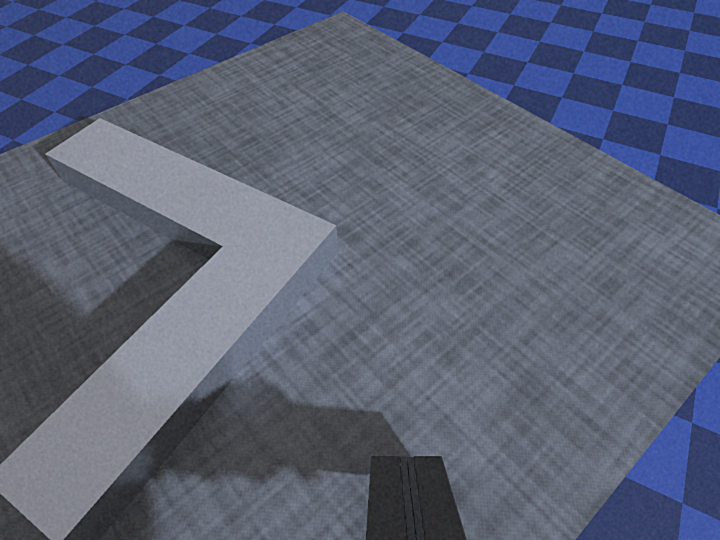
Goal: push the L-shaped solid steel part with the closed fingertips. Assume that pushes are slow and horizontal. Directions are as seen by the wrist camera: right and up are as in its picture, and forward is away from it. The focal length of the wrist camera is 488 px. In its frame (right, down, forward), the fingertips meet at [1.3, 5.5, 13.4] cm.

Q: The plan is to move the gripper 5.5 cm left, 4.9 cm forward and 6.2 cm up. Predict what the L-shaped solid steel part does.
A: It slides, and turns counterclockwise by about 15° (seen from above).
